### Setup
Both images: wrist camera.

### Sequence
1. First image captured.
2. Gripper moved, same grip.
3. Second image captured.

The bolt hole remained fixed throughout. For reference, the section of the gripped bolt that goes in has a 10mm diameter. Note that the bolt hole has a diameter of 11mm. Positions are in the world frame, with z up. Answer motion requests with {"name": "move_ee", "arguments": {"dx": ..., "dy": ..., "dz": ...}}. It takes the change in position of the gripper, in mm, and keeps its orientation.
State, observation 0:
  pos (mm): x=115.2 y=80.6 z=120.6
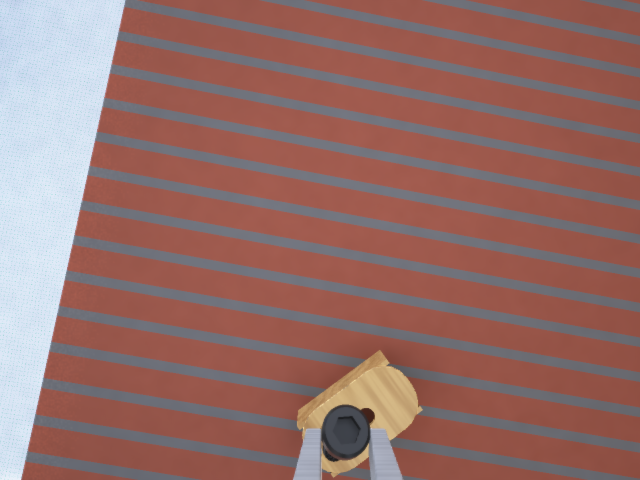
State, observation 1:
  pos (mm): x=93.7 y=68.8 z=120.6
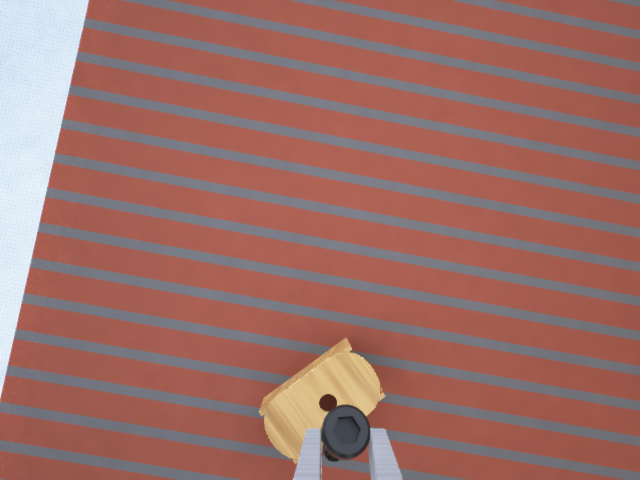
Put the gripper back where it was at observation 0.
{"name": "move_ee", "arguments": {"dx": 21.5, "dy": 11.8, "dz": 0.0}}
